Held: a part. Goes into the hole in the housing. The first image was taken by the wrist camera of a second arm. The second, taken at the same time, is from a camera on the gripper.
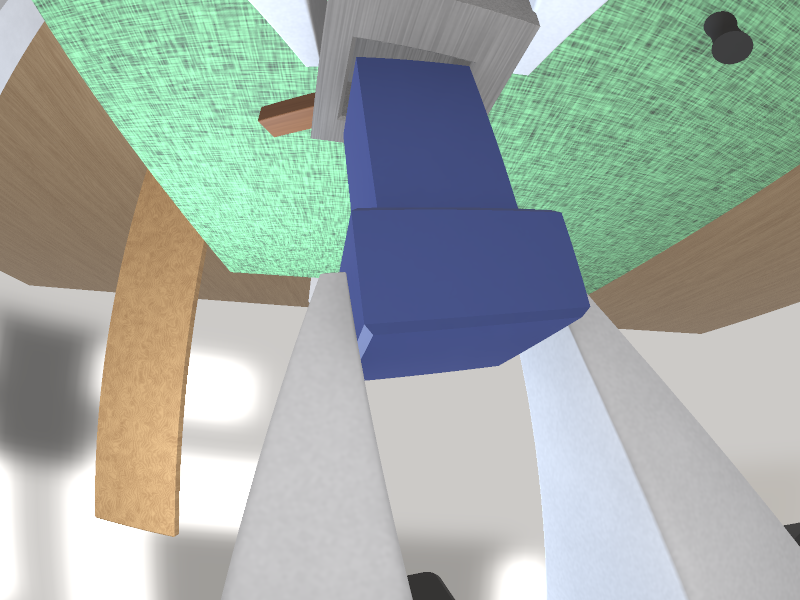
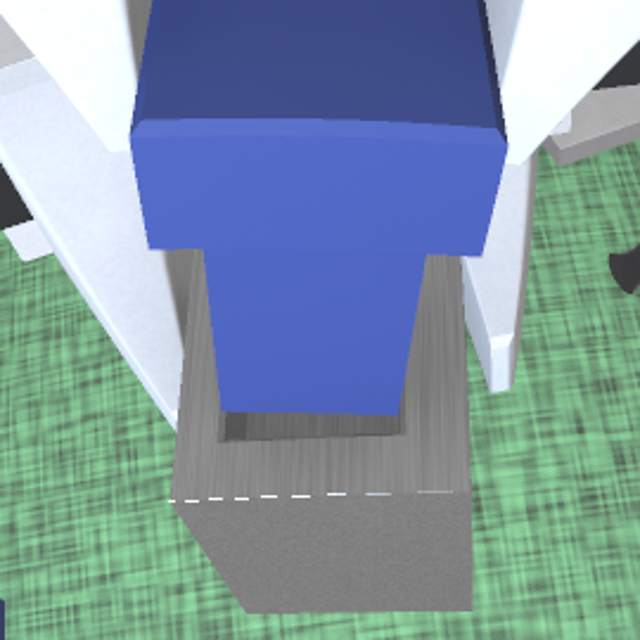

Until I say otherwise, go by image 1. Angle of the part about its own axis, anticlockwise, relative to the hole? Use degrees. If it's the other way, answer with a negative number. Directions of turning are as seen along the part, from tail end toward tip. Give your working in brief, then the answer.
Across its tip, its midline runs from (354, 95) to (446, 100)
Matched to the hole, that would run from (354, 94) to (445, 100)
So it's rolled about 1° anticlockwise
=> +1
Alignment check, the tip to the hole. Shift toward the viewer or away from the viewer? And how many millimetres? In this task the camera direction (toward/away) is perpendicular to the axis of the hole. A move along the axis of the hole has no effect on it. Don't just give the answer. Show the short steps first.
Image 1: tip at (401, 96), hole at (401, 91)
Image 2: tip at (310, 347), hole at (312, 358)
Let g be the gap along the axis, d the offset away from image 1's camera, and s the offset to the right in image 1
s ≈ 0.1 mm
In image 1 it looks 1.1 mm out along the axis: 0.68 g + 0.73 d = 1.1
In image 2 it looks 1.4 mm out along the axis: 0.55 g - 0.83 d - 0.06 s = 1.4
Solving: g = 2.0 mm, d = -0.4 mm
=> 0.4 mm away
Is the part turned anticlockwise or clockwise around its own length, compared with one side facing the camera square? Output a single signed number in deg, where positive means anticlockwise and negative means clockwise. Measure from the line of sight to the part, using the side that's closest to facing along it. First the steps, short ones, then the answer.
Across its tip, its midline runs from (354, 95) to (446, 100)
Square to the camera, that would run from (355, 106) to (448, 88)
So it's rolled about 21° clockwise
=> -21
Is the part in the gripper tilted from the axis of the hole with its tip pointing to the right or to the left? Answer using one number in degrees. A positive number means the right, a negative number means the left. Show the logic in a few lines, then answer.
Tip at (401, 96)
50 mm back along its center line: (450, 341)
If it were straight, that would be at (389, 344)
The difference has a component of 60.6 px to the right
At about 6.79 px/mm, that's 60.6 / 6.79 = 8.9 mm
Its tail end leans asin(8.9 / 50) = 10° that way, so its tip points to the left
=> -10
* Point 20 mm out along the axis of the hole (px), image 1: (397, 167)
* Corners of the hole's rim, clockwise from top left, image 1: (356, 40), (471, 64), (437, 134), (340, 118)
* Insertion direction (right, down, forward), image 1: [0.04, -0.94, 0.33]
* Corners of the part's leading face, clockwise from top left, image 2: (238, 288), (383, 291), (386, 412), (232, 408)
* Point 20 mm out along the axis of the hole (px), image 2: (284, 265)
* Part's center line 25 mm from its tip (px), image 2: (314, 215)
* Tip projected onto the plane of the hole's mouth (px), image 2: (313, 355)
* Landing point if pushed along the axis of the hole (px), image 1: (402, 90)
